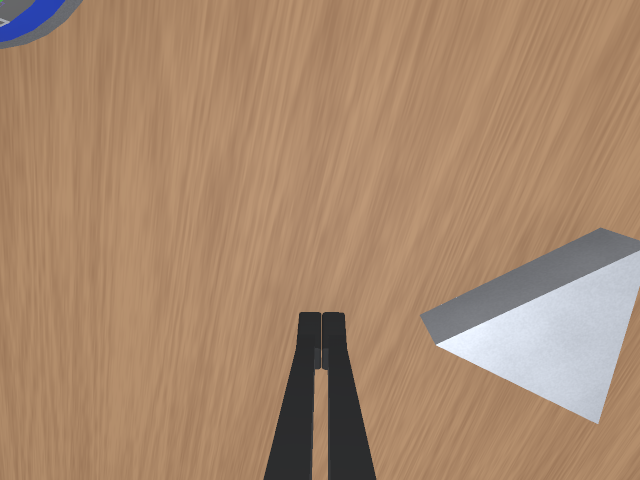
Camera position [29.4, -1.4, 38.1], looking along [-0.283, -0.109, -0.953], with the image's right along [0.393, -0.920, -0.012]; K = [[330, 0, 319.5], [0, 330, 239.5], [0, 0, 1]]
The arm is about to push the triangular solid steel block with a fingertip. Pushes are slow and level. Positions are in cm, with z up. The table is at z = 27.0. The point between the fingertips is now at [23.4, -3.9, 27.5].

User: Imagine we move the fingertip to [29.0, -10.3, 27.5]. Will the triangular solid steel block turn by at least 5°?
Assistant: Yes.

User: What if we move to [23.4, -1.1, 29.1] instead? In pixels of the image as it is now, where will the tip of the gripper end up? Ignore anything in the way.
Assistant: [240, 317]
